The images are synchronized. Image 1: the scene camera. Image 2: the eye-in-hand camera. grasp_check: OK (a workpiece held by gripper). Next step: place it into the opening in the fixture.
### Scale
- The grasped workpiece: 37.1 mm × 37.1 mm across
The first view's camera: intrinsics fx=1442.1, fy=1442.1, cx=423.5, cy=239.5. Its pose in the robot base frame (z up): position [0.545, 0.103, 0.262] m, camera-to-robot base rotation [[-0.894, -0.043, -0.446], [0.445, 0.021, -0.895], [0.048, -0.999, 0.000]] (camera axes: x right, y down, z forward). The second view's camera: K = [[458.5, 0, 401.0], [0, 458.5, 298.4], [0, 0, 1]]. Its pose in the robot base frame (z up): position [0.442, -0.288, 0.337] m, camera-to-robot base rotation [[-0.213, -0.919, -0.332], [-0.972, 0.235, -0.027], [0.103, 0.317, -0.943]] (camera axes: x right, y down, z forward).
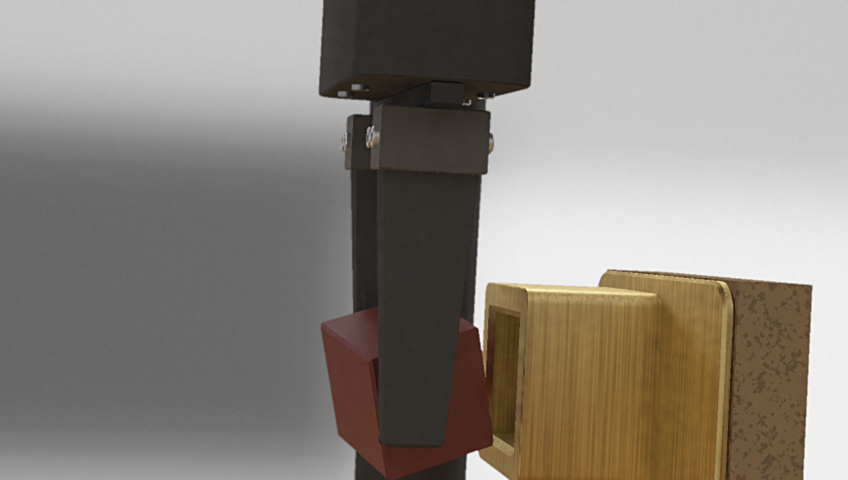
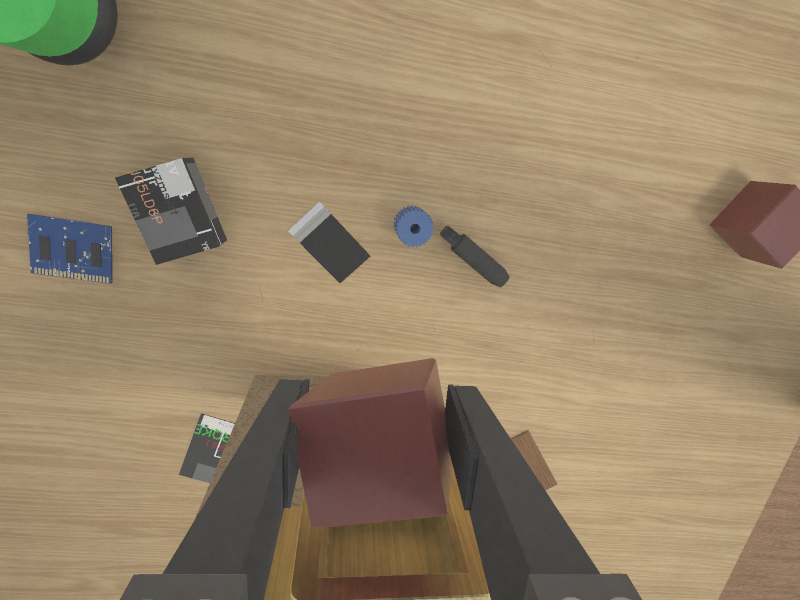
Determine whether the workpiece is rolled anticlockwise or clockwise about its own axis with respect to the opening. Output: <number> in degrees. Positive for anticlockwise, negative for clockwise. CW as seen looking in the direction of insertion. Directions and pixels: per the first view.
-14

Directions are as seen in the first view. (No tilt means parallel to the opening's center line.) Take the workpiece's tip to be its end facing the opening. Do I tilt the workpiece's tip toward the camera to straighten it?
Yes.

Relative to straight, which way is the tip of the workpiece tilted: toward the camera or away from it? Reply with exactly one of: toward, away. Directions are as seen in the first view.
away

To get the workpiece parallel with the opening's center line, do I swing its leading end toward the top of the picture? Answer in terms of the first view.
No

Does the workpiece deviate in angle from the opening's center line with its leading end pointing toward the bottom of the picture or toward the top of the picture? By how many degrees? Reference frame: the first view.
Up, 18°

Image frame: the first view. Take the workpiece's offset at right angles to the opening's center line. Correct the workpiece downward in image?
Yes

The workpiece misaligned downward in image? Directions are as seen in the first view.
No

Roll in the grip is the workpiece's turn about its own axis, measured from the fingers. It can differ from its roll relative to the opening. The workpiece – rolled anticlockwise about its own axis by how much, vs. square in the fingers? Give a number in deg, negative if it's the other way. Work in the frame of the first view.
-14
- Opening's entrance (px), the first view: (500, 378)
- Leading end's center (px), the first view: (458, 367)
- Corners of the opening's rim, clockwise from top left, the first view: (489, 311), (518, 318), (512, 451), (484, 432)
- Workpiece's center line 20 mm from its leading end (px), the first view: (397, 386)
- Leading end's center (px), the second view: (390, 490)
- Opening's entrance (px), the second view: (389, 517)
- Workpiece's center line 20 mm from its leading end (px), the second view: (378, 425)
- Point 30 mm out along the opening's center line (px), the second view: (395, 436)
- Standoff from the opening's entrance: 13.1 mm
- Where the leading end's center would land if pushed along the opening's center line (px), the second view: (387, 524)
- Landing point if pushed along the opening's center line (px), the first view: (501, 368)
